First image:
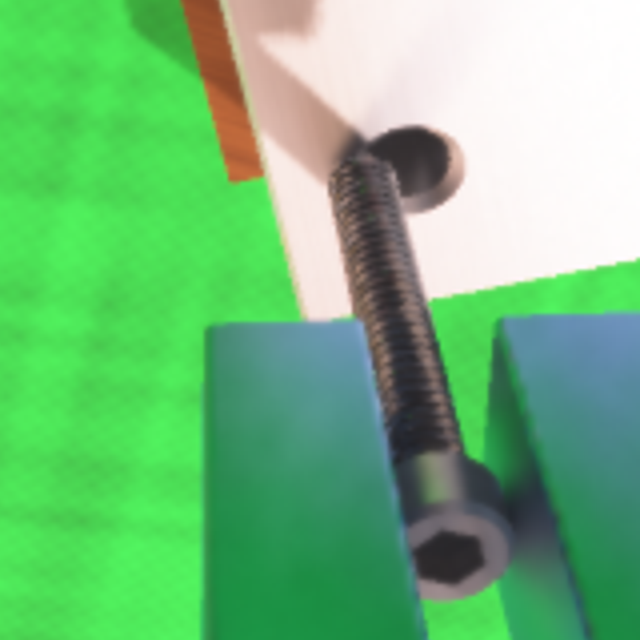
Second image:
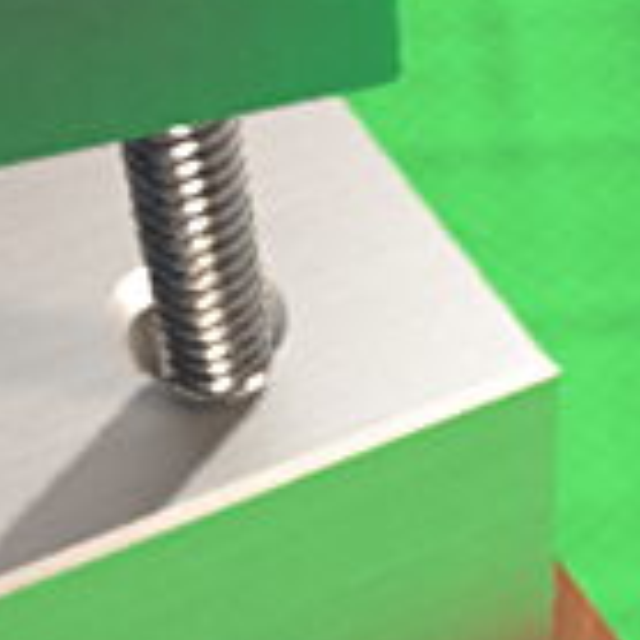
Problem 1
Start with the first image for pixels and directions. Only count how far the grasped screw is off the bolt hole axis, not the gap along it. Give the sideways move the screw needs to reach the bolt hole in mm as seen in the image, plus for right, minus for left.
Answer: +3.5 mm
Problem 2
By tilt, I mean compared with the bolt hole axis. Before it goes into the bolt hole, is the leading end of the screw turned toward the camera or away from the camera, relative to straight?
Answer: away
